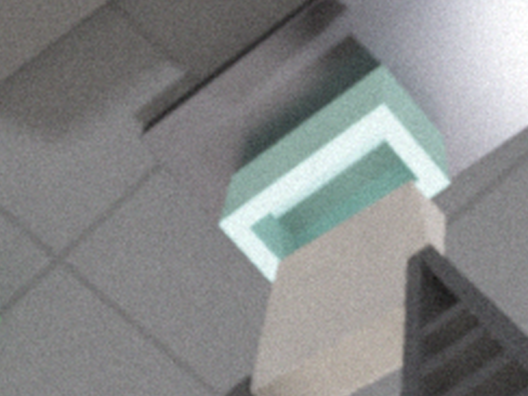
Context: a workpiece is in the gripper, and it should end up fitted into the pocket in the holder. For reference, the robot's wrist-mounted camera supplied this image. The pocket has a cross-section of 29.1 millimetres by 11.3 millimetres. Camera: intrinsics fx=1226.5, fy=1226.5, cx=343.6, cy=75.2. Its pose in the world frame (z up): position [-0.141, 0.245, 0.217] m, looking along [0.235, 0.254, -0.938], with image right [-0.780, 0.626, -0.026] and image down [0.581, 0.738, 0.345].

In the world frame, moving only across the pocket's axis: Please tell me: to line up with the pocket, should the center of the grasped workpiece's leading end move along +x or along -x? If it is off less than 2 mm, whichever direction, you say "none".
+x
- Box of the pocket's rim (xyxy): [247, 131, 420, 272]
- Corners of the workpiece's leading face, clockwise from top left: x=276, y=262, x=411, y=179, x=444, y=215, x=309, y=295
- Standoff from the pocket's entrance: 28.7 mm
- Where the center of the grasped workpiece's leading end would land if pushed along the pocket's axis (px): x=361, y=159
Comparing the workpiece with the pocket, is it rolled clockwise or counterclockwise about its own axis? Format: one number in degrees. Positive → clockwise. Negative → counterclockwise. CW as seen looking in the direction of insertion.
0
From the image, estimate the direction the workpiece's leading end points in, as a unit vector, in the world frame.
[-0.15, -0.09, -0.98]
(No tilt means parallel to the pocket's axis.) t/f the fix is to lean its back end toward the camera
true
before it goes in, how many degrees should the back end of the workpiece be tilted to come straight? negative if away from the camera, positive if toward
+10°
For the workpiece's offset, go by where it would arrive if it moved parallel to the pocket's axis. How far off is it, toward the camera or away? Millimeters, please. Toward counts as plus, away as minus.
+8.6 mm
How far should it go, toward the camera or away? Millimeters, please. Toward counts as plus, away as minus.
-8.6 mm
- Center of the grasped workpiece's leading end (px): x=359, y=239
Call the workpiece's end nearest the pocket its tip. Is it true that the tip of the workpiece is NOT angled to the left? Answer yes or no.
yes
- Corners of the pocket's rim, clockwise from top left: x=247, y=227, x=379, y=131, x=420, y=179, x=289, y=272
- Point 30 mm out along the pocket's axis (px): x=326, y=293
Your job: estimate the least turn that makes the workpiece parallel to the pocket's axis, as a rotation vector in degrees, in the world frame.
[5, -9, 0]
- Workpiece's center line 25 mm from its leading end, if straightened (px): x=356, y=331
